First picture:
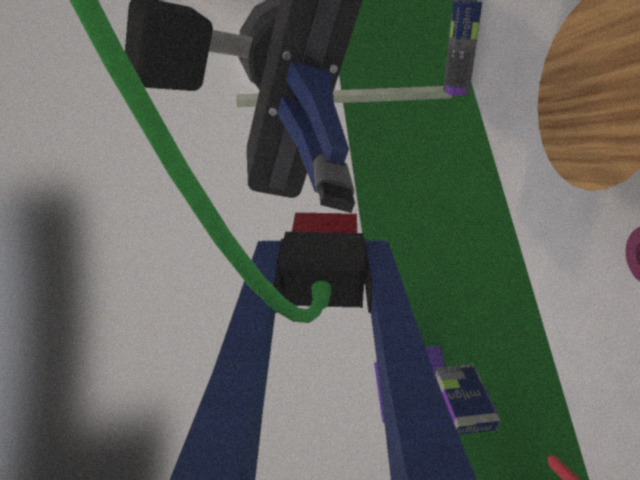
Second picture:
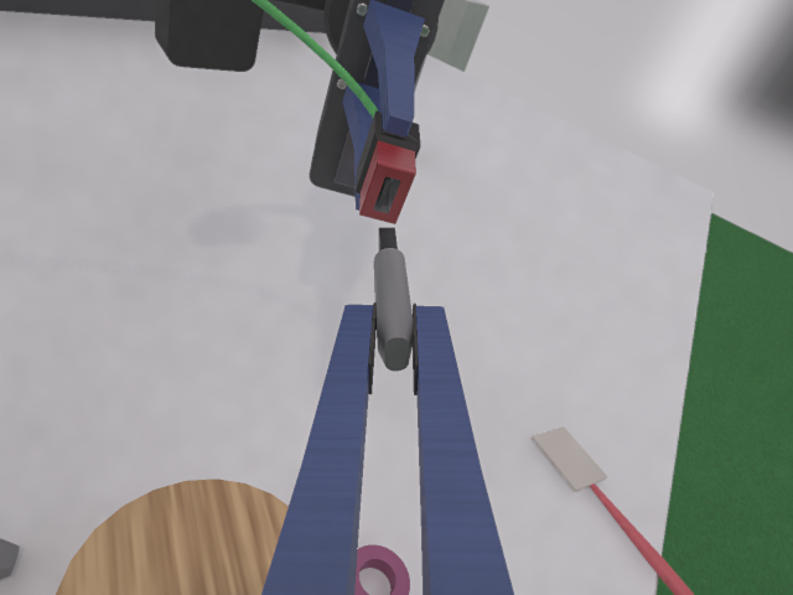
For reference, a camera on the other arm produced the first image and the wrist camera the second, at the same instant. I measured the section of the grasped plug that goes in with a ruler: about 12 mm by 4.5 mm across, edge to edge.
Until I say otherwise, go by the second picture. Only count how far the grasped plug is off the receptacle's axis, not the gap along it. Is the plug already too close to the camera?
No

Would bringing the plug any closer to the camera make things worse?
No

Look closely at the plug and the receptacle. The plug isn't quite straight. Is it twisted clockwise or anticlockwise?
anticlockwise

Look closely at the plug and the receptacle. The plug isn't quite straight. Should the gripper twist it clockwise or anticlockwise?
clockwise

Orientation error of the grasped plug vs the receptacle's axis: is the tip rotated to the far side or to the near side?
far side

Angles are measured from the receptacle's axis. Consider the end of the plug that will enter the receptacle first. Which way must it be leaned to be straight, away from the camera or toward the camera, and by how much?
Toward the camera, 5°

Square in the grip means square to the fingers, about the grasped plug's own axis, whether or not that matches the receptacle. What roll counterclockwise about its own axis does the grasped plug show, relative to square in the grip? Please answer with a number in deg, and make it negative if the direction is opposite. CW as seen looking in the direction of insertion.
0

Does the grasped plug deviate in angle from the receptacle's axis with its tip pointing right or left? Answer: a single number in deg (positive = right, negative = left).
-3

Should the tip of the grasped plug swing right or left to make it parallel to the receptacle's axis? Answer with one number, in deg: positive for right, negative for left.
3

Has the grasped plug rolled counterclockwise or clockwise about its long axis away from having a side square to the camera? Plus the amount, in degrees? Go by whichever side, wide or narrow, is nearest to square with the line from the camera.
clockwise, 5 degrees
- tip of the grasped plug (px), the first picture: [337, 204]
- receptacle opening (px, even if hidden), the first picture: [325, 228]
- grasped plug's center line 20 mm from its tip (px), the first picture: [333, 181]
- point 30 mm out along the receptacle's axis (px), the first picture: [328, 187]
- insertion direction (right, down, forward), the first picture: [-0.04, 0.52, -0.85]
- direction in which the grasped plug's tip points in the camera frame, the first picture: [0.06, 0.50, -0.87]
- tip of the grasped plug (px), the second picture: [386, 245]
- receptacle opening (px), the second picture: [386, 195]
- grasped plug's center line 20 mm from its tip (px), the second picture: [391, 290]
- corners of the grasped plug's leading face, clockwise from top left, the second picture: [378, 227], [395, 226], [394, 262], [378, 263]
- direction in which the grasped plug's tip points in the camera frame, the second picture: [-0.07, -0.61, 0.79]
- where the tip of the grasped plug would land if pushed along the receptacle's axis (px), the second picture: [386, 206]
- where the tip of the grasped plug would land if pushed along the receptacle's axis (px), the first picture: [337, 231]

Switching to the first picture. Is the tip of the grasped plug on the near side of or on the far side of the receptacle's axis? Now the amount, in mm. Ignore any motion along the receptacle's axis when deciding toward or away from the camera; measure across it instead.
far side, 1.0 mm
